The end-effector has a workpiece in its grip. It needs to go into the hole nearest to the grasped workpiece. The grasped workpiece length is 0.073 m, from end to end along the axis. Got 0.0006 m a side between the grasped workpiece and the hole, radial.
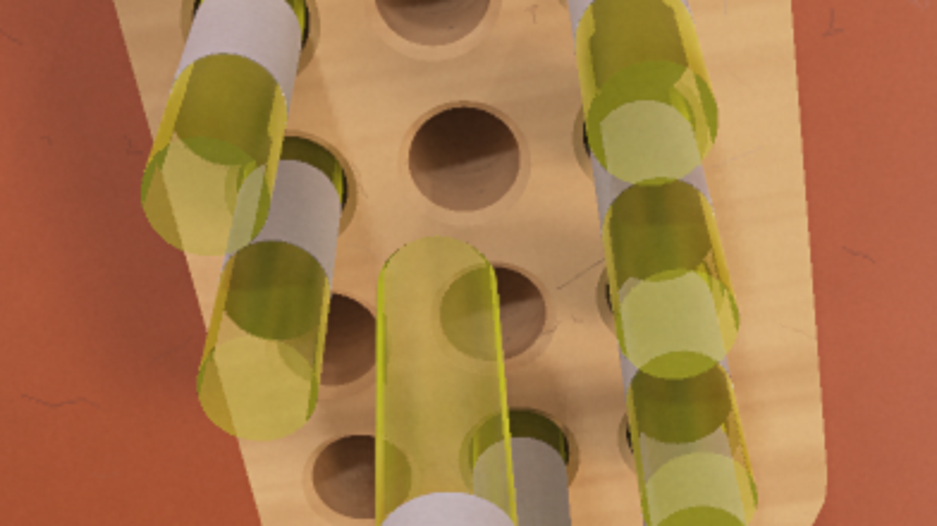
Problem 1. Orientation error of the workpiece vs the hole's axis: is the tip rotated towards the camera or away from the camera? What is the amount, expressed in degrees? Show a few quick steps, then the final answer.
If it were straight, the workpiece would be seen about 27° from end-on
It's seen about 31° from end-on
Its tail end leans 31 - 27 = 4° away from the camera, so its tip points towards the camera
So: Towards, 4°
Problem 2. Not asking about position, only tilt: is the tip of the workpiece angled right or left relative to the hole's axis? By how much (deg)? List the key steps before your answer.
Tip at (436, 283)
30 mm back along its center line: (445, 494)
If it were straight, that would be at (432, 469)
The difference has a component of 12.5 px right
At about 13.46 px/mm, that's 12.5 / 13.46 = 0.9 mm
Its tail end leans asin(0.9 / 30) = 2° that way, so its tip points left
So: Left, 2°
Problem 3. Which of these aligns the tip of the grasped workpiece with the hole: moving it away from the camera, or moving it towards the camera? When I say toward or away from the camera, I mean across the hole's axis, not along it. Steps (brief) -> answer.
Tip at (436, 283), hole at (464, 164)
Gap along the axis ≈ 33.3 mm
Pushed straight in, it lands at (440, 132)
Its miss has a component of 32.3 px towards the camera
Scale that way ≈ 9.24 px/mm
Offset = 32.3 / 9.24 = 3.5 mm
So: Away
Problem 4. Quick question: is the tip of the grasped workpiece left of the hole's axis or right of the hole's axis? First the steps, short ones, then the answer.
Tip at (436, 283), hole at (464, 164)
Gap along the axis ≈ 33.3 mm
Pushed straight in, it lands at (440, 132)
Its miss has a component of 24.5 px left
Scale that way ≈ 9.84 px/mm
Offset = 24.5 / 9.84 = 2.5 mm
So: Left
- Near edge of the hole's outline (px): (464, 111)
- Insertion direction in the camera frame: [0.00, -0.57, 0.82]
